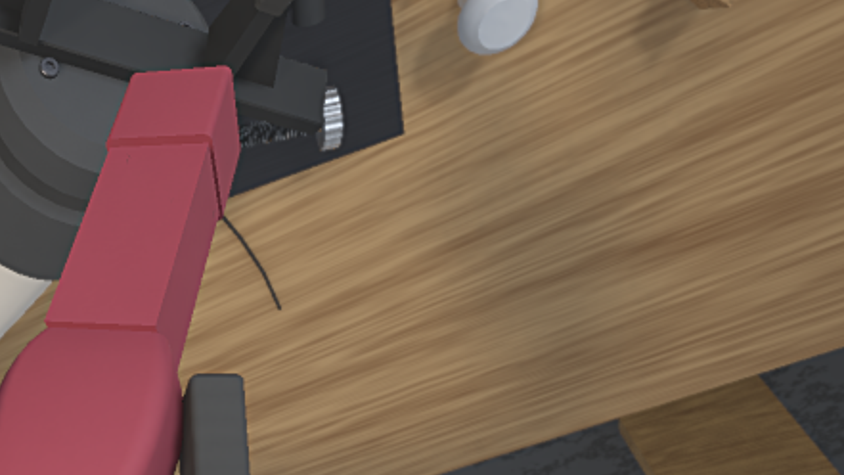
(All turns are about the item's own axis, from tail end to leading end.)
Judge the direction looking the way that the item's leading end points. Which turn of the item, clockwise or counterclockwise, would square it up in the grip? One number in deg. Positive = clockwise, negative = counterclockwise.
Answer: 16
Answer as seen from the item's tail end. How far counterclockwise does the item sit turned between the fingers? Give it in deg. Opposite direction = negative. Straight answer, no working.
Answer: 16
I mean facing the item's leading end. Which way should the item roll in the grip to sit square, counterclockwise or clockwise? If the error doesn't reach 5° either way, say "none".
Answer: Counterclockwise
